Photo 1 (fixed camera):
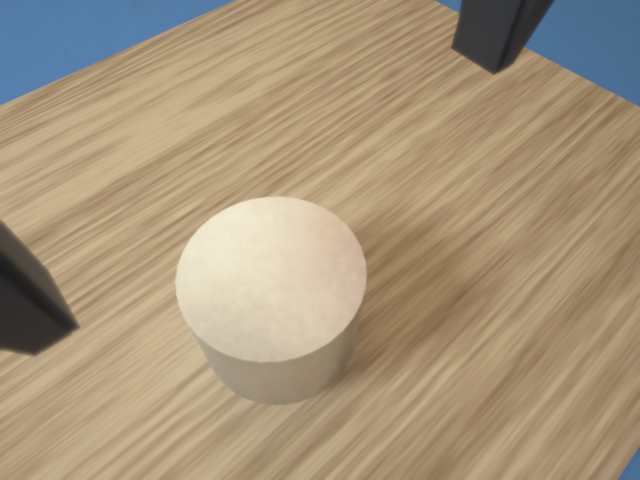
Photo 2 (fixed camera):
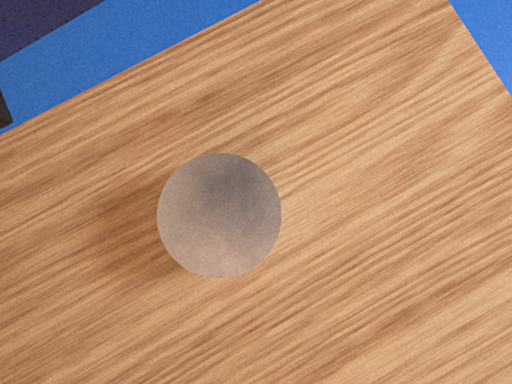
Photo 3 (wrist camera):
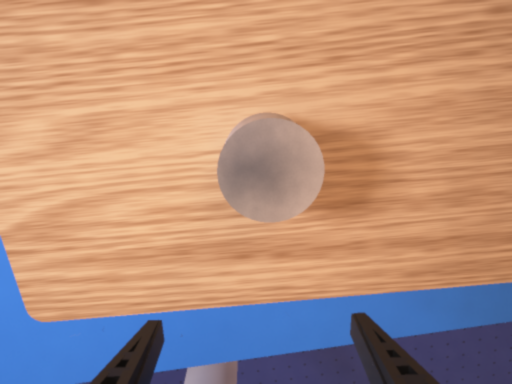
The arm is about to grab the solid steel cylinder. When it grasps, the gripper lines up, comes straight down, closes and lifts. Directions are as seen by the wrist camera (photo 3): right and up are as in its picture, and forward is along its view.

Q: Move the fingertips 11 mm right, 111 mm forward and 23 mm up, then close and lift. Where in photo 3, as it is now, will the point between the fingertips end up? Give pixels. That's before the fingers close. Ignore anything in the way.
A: (271, 227)

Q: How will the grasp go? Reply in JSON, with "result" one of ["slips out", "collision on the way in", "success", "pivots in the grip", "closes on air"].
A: {"result": "closes on air"}

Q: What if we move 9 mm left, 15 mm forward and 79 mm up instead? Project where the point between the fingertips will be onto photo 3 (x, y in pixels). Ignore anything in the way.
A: (234, 116)

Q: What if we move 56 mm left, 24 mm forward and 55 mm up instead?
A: (127, 177)
